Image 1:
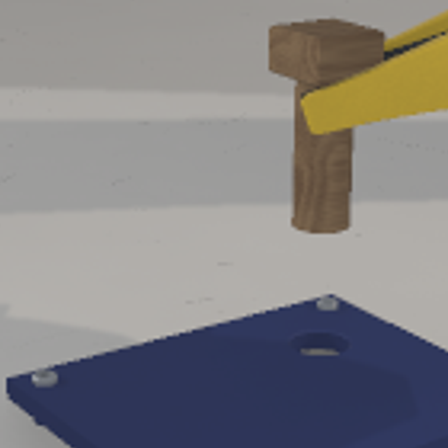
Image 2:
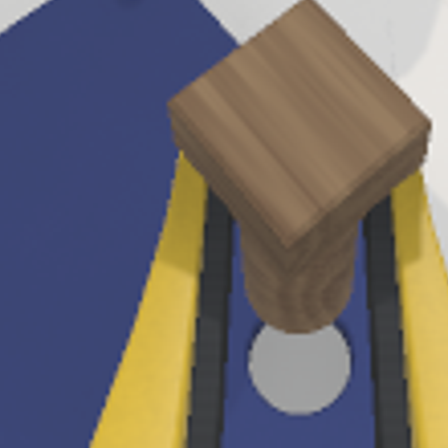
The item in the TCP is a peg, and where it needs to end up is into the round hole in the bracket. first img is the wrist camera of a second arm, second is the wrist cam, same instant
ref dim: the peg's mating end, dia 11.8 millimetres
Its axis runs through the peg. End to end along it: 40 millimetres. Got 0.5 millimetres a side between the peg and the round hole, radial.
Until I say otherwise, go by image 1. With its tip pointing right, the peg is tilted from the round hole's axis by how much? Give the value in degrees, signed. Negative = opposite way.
0
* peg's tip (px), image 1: (320, 224)
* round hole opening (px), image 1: (319, 342)
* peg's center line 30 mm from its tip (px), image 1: (325, 78)
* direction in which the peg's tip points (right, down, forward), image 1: [-0.02, 0.93, 0.38]
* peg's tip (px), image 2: (298, 275)
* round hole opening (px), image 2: (299, 354)
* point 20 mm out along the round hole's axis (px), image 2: (300, 299)
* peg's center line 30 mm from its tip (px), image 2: (298, 158)
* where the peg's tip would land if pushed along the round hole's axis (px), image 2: (298, 350)
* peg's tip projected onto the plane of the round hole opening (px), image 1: (317, 342)
